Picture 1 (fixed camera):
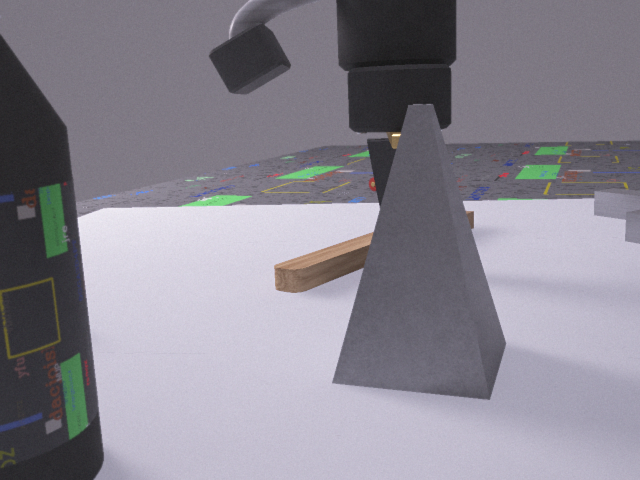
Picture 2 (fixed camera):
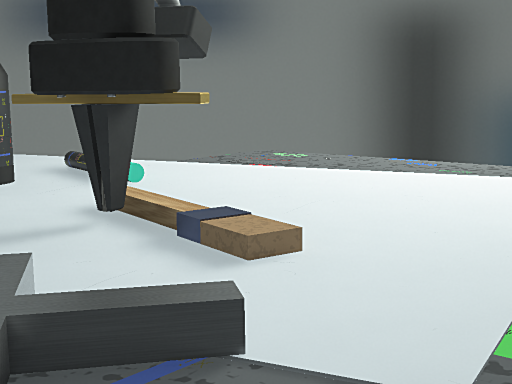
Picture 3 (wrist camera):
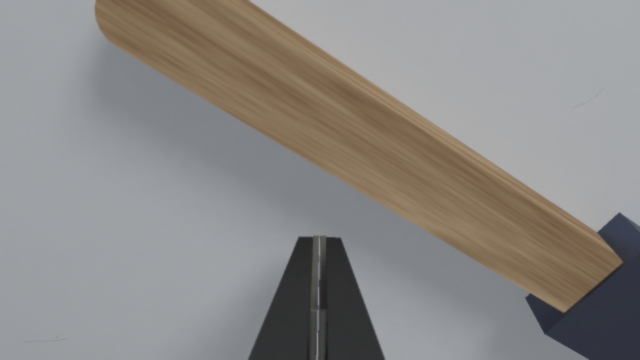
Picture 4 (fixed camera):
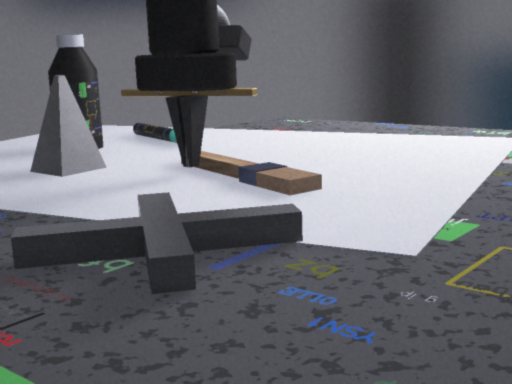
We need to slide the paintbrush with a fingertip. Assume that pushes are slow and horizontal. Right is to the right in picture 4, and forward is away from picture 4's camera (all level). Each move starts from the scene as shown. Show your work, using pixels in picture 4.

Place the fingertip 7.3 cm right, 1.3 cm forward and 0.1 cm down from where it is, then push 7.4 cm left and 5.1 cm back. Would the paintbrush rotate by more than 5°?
Center of mass: (246, 170)
Path: (272, 162) to (186, 176)
Looking along the push, its line passes 1.3 cm right of the center of mass.
Pushing on the right turns it counterclockwise.
Answer: Yes

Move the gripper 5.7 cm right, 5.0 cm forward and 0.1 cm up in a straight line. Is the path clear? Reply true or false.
Path of the gripper's tip: (191, 166) to (254, 153)
Height above the table: 0.8 cm to 0.9 cm
After 1.3 cm, a finger hits the paintbrush at (211, 158).
Answer: false
